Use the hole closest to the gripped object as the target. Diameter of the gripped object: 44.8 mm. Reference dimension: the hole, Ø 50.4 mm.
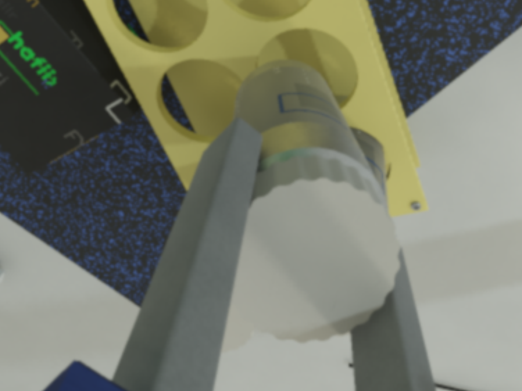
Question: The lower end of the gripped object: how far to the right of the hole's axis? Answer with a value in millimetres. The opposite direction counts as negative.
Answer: -6.9
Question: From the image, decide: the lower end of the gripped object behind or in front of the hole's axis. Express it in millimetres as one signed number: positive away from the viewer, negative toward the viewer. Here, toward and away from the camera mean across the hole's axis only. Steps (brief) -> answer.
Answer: Leading end at [283, 105], hole at [305, 75]
Gap along the axis ≈ 14.5 mm
Pushed straight in, it lands at [288, 89]
Its miss has a component of 17.4 px away from the viewer
Scale that way ≈ 1.77 px/mm
Offset = 17.4 / 1.77 = 9.8 mm
Answer: 9.8
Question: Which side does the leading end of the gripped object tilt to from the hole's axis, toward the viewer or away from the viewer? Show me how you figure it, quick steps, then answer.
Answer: Leading end at [283, 105]
50 mm back along its center line: [292, 151]
If it were straight, that would be at [263, 179]
The difference has a component of 29.0 px toward the viewer
At about 2.2 px/mm, that's 29.0 / 2.2 = 13.2 mm
Its tail end leans asin(13.2 / 50) = 15° that way, so its leading end points away from the viewer
Answer: Away
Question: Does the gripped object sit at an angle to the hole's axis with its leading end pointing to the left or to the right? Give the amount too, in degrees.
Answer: Left, 9°
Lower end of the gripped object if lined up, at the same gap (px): [302, 91]
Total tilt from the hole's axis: 18°
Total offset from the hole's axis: 12.0 mm
